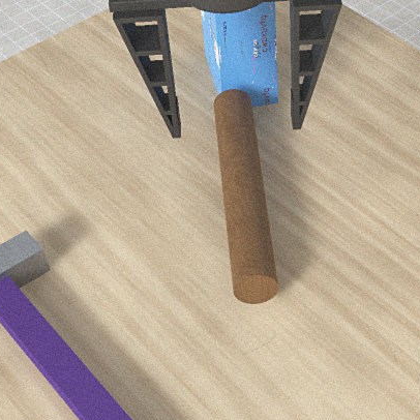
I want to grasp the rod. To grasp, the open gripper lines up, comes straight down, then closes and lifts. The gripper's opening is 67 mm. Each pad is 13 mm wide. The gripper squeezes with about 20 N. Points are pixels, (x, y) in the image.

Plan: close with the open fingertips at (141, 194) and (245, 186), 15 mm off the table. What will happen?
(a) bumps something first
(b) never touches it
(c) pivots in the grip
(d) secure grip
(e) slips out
a
